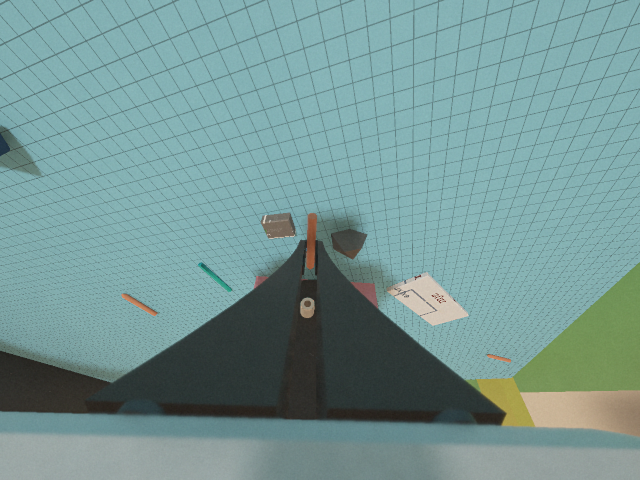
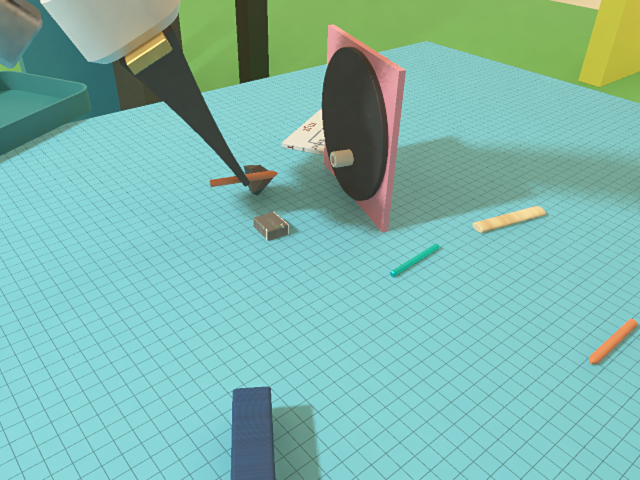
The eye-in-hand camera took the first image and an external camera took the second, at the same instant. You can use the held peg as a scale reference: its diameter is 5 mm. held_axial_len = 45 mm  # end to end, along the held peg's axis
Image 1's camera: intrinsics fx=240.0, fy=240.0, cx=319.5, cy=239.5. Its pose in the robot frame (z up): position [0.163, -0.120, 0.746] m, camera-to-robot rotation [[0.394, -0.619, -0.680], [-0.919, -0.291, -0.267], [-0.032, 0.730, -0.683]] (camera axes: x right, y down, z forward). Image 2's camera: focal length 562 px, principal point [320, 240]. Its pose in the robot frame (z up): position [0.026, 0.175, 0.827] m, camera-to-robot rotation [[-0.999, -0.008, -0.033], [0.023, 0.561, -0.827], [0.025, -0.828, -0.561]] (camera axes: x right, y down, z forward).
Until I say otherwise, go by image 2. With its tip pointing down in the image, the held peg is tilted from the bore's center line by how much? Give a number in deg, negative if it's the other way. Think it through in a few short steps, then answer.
Tip at [277, 173]
30 mm back along its center line: [233, 180]
If it were straight, that would be at [233, 179]
The difference has a component of 0.2 px down in the image
At about 1.54 px/mm, that's 0.2 / 1.54 = 0.1 mm
Its back end leans asin(0.1 / 30) = 0° that way
Answer: 0
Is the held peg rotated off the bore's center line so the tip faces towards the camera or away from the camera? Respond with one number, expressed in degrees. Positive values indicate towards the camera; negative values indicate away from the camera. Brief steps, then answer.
If it were straight, the held peg would be seen about 75° from end-on
It's seen about 75° from end-on
Its back end leans 75 - 75 = 0°
Answer: 0
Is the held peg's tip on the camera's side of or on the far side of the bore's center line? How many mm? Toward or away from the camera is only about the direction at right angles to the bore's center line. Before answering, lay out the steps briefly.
Image 2: tip at [277, 173], bore at [332, 159]
Image 1: tip at [310, 268], bore at [307, 303]
Let g be the gap along the axis, d the offset away from image 2's camera, and s the offset downward in image 2
s ≈ 3.5 mm
In image 2 it looks 38.0 mm out along the axis: 0.94 g + 0.35 d = 38.0
In image 1 it looks 0.4 mm across the axis (right is positive): 0.89 d - 0.46 s = 0.4
Solving: g = 39.6 mm, d = 2.3 mm
Answer: 2.3 mm to the far side
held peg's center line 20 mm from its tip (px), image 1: [311, 248]
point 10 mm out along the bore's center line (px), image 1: [308, 297]
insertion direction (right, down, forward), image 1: [-0.06, 0.68, 0.73]
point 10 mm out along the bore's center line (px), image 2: [319, 161]
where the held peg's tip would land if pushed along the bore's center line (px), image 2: [332, 165]
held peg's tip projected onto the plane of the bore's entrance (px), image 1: [308, 298]
